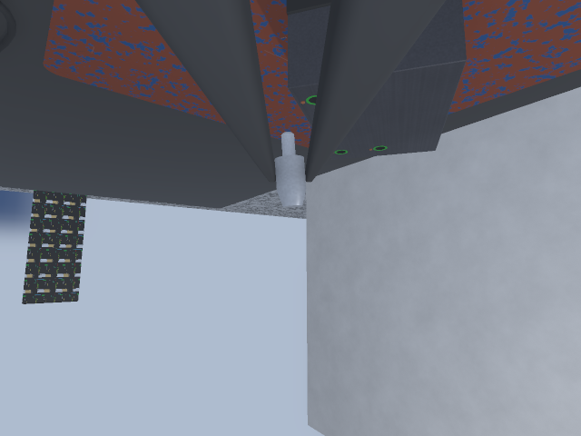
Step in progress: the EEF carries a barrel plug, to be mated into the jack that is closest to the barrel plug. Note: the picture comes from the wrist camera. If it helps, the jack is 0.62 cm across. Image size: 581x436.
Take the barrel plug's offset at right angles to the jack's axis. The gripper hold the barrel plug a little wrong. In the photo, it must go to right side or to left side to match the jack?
Right side

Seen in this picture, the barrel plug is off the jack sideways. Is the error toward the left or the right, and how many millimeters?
Toward the left, 12.3 mm

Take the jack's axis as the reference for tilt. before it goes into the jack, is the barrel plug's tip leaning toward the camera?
yes

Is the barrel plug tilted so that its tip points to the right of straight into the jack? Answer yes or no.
no

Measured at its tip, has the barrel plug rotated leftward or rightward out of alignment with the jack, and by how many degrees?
Leftward, 4°

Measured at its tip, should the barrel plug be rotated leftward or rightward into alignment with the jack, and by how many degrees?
Rightward, 4°

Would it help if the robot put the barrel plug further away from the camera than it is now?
Yes
